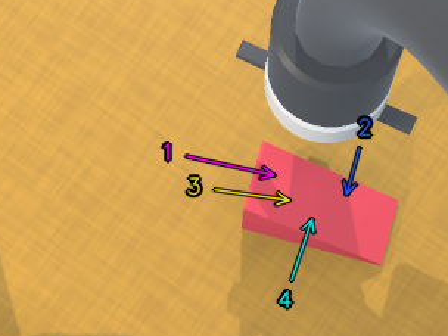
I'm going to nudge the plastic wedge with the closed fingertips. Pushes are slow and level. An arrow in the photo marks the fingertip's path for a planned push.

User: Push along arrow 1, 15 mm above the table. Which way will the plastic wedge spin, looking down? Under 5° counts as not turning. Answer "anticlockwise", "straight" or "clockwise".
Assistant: clockwise
